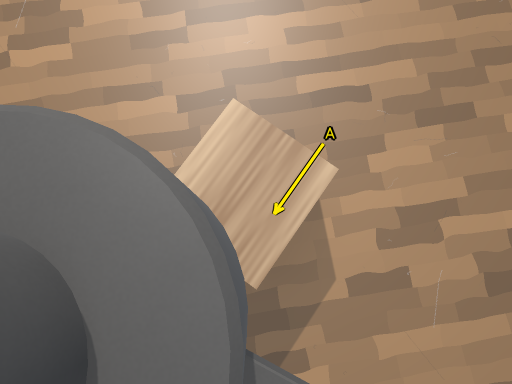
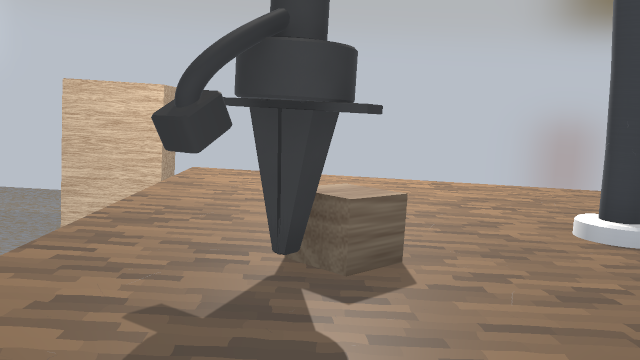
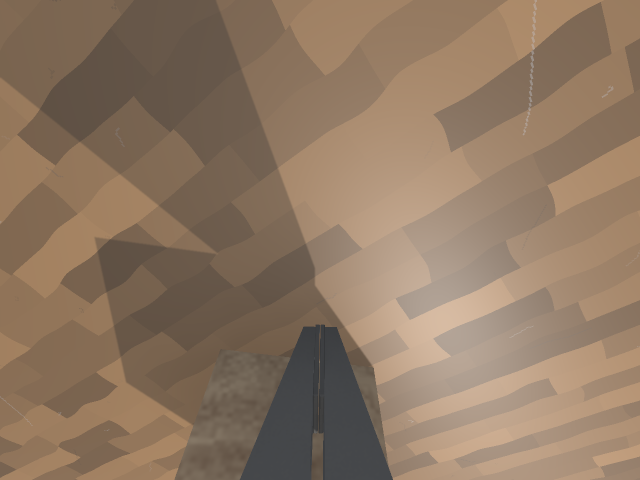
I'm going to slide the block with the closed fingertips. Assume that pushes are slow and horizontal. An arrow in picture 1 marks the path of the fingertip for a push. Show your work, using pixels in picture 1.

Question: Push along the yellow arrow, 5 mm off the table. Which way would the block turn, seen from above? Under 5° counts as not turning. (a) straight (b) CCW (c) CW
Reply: Center of mass: (245, 197)
Path: (322, 144) to (274, 212)
Looking along the push, its line passes 18 mm left of the center of mass.
Pushing on the left turns it clockwise.
Answer: c
